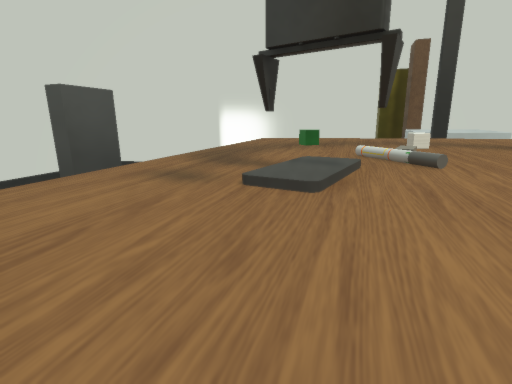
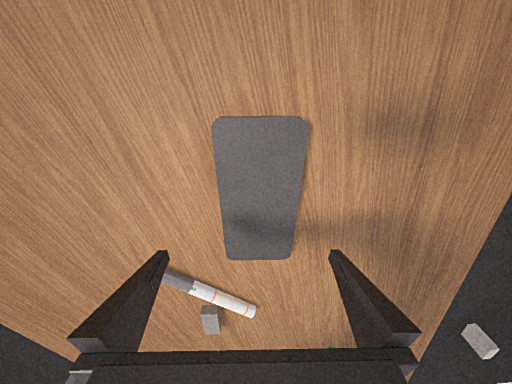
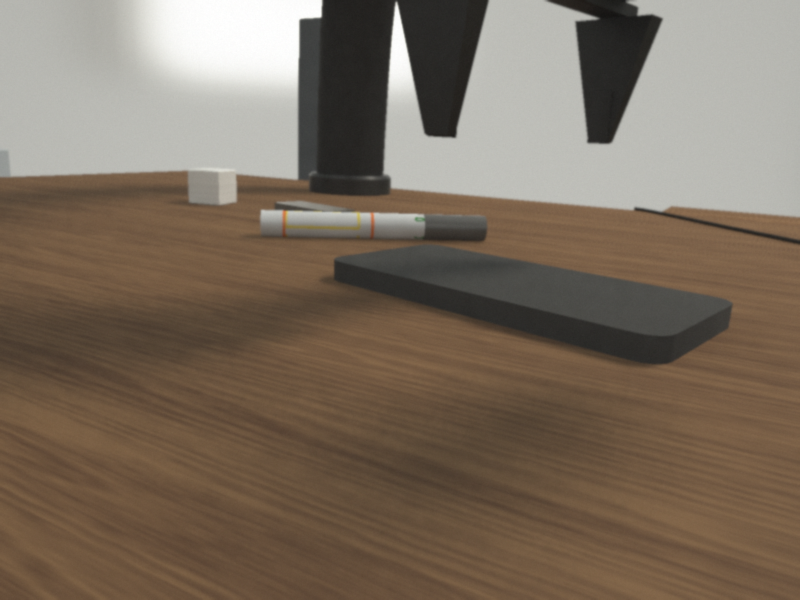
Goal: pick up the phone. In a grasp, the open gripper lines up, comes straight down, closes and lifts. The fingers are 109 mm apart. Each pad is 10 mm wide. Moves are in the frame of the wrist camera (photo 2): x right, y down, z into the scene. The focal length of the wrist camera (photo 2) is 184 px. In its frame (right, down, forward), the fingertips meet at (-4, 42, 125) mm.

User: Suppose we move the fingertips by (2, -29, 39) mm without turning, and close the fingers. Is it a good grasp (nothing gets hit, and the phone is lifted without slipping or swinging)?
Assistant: No.

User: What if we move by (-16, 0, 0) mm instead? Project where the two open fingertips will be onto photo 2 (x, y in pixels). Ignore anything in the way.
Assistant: (145, 253) and (306, 253)

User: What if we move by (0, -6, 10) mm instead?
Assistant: (175, 241) and (323, 241)

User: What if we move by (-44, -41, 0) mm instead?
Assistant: (103, 193) and (265, 194)

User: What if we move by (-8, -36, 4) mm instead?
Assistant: (160, 200) and (316, 201)

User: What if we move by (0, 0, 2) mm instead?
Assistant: (170, 253) and (327, 252)

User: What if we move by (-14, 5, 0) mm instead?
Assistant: (148, 261) and (308, 260)

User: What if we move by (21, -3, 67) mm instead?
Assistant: (220, 229) and (324, 229)

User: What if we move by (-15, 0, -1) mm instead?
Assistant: (145, 254) and (307, 254)
